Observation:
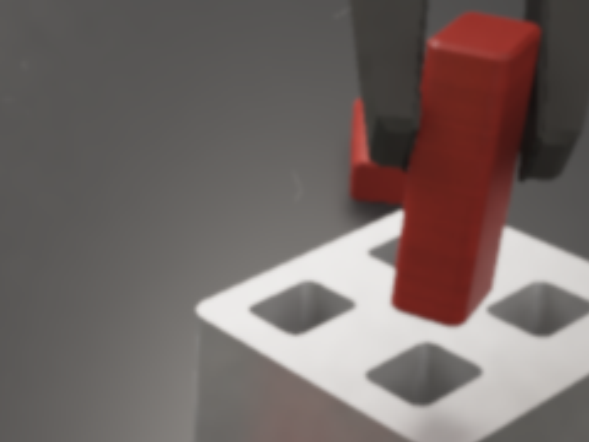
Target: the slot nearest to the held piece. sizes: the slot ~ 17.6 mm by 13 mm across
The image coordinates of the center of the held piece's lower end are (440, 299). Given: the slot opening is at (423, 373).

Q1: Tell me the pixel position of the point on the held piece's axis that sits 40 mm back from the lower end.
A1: (480, 66)

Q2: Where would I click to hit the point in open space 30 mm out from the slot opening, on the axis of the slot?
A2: (445, 213)

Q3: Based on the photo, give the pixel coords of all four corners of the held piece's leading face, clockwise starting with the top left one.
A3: (425, 271), (490, 289), (456, 330), (390, 310)

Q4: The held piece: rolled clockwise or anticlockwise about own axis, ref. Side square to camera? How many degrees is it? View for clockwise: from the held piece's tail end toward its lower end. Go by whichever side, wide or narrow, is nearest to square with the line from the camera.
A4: clockwise, 15.9°

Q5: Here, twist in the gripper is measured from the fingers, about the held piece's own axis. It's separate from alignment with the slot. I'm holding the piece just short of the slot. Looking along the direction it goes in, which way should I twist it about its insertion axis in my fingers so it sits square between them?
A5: Counterclockwise

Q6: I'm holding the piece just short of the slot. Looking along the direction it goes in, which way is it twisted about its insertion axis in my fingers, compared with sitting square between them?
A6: Clockwise

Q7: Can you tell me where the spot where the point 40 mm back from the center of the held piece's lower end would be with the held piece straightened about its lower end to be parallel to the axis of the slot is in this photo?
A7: (472, 68)

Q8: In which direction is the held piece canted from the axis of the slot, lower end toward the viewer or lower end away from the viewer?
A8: toward

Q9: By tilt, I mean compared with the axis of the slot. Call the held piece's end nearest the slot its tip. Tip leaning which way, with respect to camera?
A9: Toward the camera.

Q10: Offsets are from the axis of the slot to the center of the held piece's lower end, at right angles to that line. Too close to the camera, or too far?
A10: Too far.

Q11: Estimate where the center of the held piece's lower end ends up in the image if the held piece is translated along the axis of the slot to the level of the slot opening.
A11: (431, 369)

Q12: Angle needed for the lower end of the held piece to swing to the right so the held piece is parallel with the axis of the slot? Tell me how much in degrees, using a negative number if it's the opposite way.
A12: 1.4

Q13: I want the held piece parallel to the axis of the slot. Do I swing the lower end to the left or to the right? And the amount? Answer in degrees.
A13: right, 1.4°

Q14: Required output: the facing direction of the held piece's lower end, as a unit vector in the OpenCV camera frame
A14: [0.01, 0.87, 0.49]

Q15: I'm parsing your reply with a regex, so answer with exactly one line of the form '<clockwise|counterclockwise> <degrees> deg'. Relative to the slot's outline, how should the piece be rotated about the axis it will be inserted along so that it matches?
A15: clockwise 18.1 deg

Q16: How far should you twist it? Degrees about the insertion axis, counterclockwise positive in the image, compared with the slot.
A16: -18.1

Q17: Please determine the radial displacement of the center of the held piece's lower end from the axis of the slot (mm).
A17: 2 mm
